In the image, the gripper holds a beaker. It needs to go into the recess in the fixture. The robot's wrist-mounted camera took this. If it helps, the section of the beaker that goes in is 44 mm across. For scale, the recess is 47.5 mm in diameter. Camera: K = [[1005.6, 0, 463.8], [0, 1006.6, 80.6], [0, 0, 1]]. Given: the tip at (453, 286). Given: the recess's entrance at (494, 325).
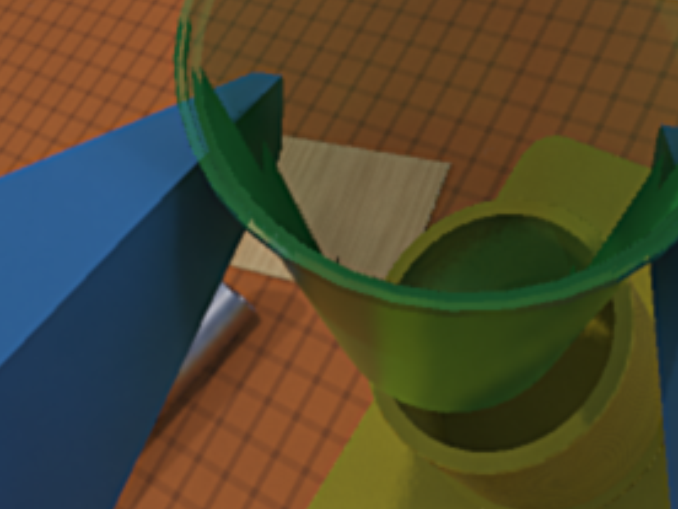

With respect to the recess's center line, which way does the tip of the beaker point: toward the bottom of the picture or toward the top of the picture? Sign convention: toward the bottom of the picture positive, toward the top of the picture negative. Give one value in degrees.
-3
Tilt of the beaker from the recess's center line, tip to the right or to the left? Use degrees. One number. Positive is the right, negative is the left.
-22
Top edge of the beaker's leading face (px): (454, 175)
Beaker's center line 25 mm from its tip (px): (456, 228)
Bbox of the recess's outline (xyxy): [381, 213, 614, 451]
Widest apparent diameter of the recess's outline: 249 px
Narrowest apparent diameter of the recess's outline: 221 px
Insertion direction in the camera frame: [0.34, 0.54, 0.77]
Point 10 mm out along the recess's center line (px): (476, 306)
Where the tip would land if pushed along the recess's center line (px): (489, 325)
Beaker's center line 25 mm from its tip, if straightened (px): (398, 225)
